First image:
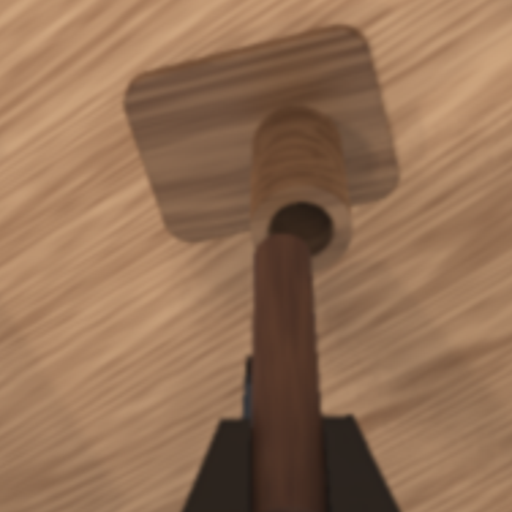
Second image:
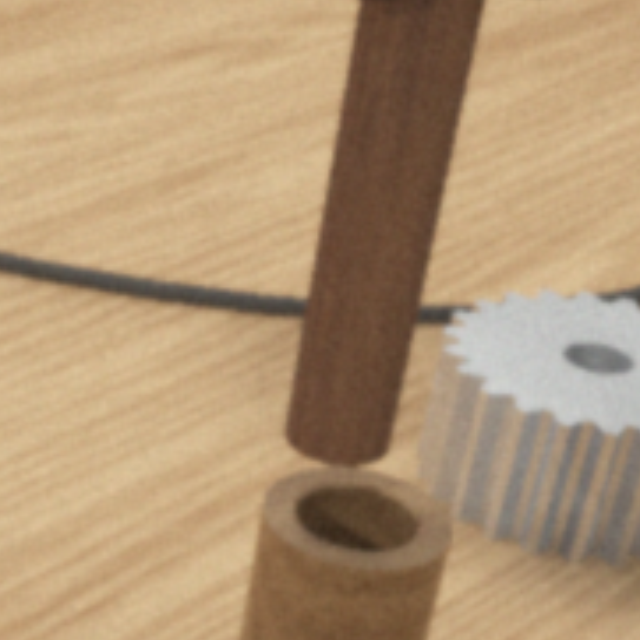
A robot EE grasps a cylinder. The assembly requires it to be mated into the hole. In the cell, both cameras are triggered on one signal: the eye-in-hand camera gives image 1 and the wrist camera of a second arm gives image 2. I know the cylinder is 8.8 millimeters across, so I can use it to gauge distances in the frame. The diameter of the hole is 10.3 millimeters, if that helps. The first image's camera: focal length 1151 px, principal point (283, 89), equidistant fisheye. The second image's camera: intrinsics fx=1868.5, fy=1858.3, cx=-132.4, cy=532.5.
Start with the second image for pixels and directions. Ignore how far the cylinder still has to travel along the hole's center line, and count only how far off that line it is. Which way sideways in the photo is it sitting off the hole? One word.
left
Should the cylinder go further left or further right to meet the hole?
right
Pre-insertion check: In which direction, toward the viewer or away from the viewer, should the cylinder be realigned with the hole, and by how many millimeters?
Away from the viewer, 1.2 mm
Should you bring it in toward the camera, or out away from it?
Out away from it
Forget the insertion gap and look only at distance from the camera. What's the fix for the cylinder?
Move it away from the camera.
